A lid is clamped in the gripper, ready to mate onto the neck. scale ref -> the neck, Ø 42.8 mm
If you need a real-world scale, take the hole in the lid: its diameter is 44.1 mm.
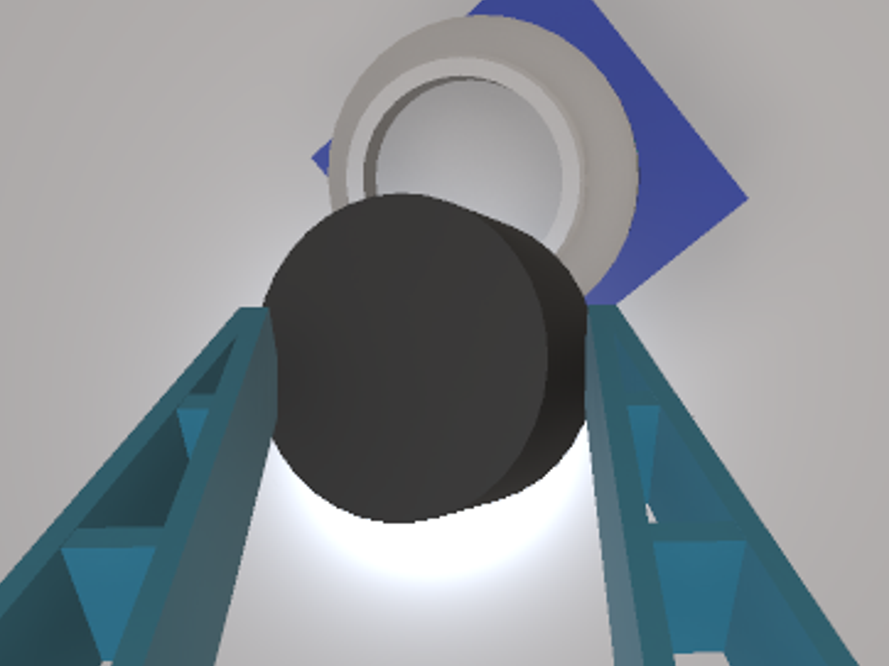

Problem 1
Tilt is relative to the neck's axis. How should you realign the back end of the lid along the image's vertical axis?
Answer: Tilt it down

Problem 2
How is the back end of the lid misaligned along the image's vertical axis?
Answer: Tilted up

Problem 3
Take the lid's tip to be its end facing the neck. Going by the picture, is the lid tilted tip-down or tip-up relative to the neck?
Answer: tip-down

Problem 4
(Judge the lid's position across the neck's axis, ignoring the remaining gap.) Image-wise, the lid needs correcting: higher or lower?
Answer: Higher

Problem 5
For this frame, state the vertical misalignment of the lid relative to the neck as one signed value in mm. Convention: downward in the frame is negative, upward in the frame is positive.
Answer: -30 mm

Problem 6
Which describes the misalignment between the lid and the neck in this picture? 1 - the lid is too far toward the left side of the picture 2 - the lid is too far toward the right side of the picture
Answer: 2

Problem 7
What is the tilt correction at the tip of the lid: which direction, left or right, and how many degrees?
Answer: Left, 15°

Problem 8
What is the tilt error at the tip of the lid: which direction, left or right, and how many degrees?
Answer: Right, 15°
